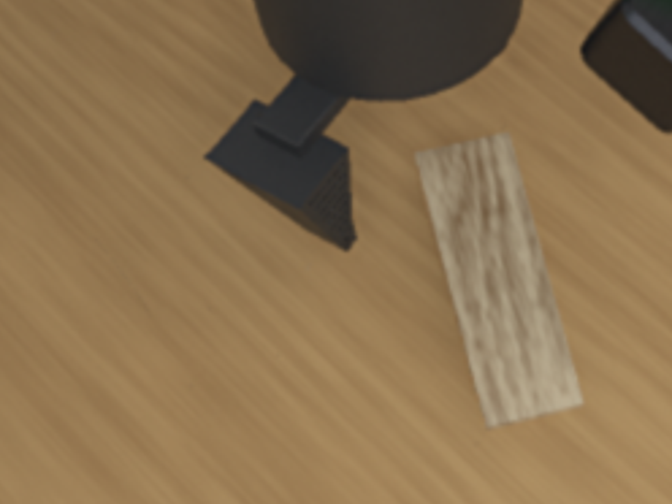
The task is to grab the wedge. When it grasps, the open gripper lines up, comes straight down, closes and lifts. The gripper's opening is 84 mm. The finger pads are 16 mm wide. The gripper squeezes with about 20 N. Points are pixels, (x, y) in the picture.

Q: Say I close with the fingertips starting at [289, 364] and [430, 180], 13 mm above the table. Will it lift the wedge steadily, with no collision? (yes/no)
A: no
